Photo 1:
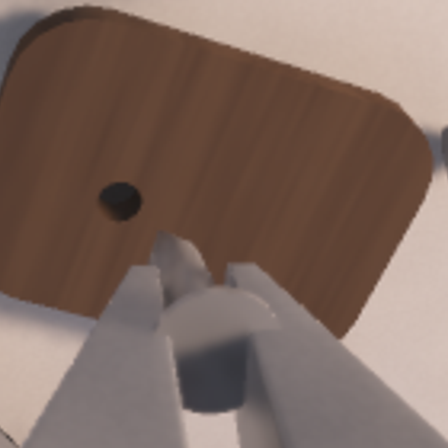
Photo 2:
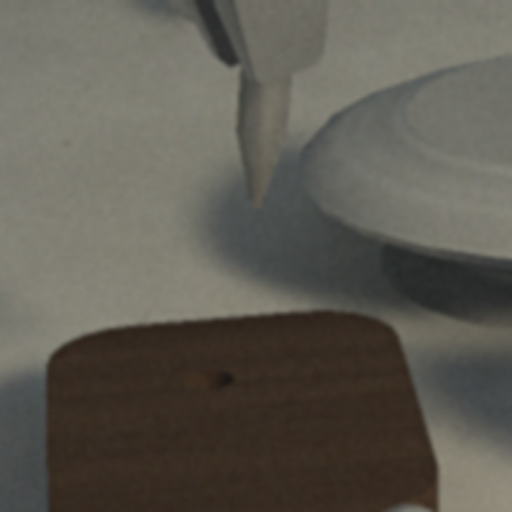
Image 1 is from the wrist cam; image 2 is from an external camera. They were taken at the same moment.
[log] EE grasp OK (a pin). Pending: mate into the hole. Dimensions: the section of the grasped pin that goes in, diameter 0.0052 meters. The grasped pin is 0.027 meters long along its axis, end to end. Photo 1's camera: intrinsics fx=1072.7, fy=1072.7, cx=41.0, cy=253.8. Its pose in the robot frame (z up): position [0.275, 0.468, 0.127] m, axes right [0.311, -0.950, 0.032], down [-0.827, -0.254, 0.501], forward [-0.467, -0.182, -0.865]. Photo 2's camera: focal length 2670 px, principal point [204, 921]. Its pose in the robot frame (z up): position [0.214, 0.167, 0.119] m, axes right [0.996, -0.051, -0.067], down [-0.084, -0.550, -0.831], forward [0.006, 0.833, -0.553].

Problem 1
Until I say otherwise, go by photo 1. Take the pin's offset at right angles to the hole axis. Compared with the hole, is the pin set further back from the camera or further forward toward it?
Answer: Further forward

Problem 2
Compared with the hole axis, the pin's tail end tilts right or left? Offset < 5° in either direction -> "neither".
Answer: neither

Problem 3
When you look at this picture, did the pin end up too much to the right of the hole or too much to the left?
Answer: right

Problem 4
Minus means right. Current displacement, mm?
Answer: -3.8 mm

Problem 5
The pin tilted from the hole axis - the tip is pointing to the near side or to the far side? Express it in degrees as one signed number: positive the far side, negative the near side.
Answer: 6

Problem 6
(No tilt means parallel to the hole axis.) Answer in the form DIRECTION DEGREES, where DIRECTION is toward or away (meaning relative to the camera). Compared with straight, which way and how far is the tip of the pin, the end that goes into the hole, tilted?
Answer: away 6
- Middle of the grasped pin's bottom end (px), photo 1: [160, 233]
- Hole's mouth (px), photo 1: [119, 202]
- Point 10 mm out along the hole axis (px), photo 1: [127, 241]
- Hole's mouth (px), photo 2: [208, 380]
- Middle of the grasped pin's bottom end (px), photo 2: [255, 208]
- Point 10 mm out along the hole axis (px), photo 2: [201, 290]
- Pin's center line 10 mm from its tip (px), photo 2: [263, 111]
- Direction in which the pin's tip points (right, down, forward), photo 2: [-0.06, 0.84, 0.55]
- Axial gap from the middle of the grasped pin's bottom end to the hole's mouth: 18.4 mm
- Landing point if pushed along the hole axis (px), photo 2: [265, 377]
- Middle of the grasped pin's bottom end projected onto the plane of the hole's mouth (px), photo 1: [141, 160]
